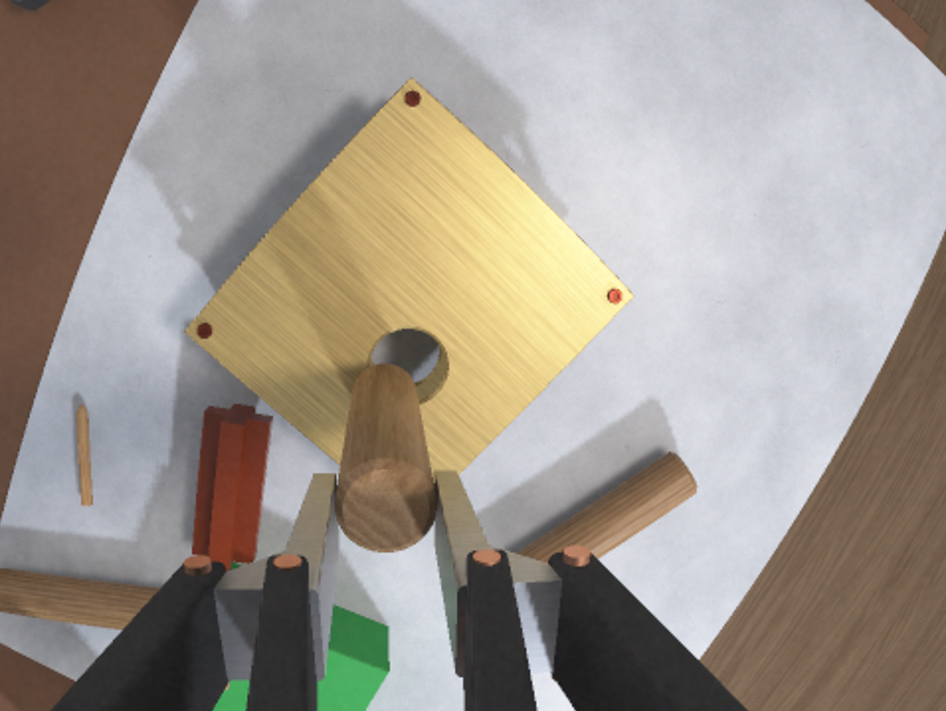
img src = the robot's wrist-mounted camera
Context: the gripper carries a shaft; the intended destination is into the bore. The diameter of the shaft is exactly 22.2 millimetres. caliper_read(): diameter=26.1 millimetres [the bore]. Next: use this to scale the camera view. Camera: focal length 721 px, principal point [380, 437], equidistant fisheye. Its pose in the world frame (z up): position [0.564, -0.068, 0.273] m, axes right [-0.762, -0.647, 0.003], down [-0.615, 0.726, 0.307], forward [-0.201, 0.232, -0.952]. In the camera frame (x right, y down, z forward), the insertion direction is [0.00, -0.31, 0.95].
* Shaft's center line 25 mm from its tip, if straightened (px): [385, 414]
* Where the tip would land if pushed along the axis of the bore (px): [384, 393]

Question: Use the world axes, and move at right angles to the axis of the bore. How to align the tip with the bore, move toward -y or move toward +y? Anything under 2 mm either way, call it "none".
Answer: -y
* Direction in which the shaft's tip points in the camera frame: [0.00, -0.31, 0.95]

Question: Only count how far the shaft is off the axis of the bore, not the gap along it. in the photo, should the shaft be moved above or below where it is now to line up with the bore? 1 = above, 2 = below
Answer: 1

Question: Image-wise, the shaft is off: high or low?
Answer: Low
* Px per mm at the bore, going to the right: 2.9
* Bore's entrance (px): [408, 366]
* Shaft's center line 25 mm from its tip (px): [384, 413]

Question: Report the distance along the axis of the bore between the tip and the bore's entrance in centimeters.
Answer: Hard to tell when looking along the axis: roughly 0.00 to 1.70 cm. A look from the side would help.

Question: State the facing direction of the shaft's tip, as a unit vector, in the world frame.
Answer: [0.00, 0.00, -1.00]
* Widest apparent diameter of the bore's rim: 76 px
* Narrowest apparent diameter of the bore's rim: 74 px

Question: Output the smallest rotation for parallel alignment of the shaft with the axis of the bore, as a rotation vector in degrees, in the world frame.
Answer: [0, 0, 0]
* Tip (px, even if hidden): [384, 393]
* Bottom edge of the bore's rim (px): [407, 403]
